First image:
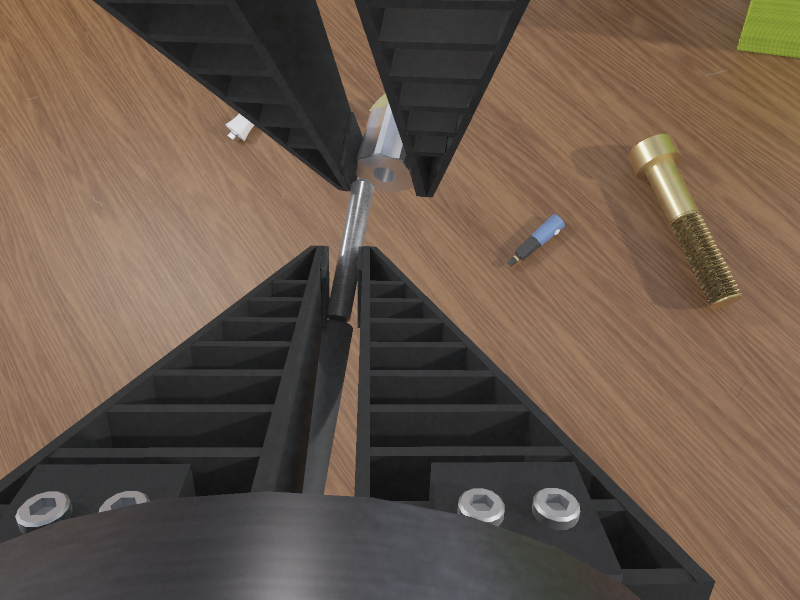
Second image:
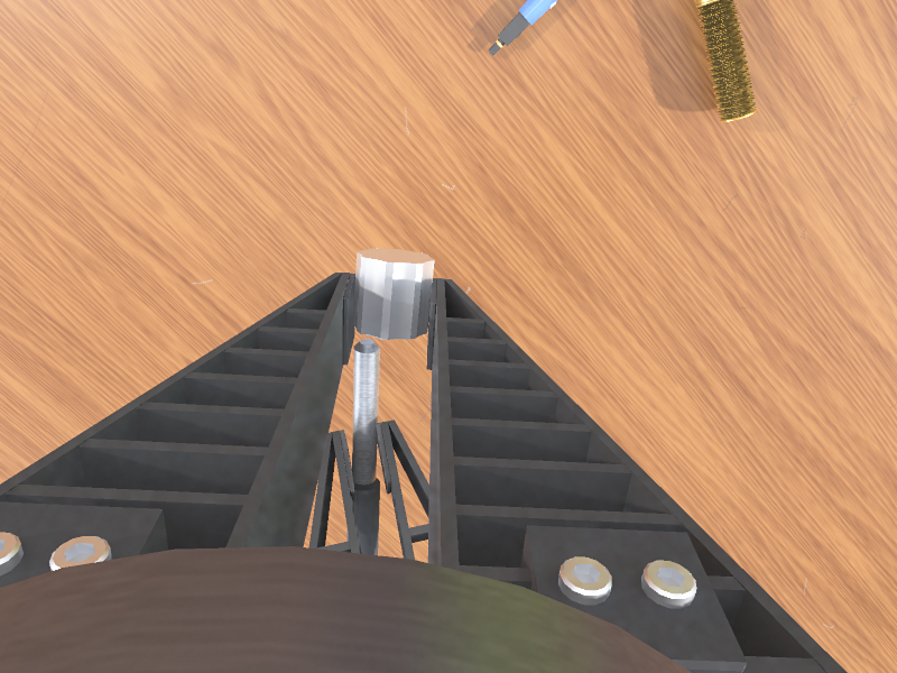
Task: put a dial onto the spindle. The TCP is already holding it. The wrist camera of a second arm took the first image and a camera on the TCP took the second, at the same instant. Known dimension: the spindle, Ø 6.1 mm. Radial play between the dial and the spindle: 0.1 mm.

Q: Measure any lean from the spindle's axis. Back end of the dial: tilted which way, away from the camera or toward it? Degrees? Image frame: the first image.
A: Away from the camera, 8°
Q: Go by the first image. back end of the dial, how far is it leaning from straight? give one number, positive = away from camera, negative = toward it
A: +8°
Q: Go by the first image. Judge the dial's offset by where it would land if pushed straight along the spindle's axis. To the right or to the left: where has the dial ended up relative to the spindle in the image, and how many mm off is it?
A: To the right, 5.2 mm
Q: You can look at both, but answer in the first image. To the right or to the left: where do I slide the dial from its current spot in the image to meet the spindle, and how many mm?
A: To the left, 5.2 mm
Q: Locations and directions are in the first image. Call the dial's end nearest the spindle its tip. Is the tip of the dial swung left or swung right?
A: It's swung left.
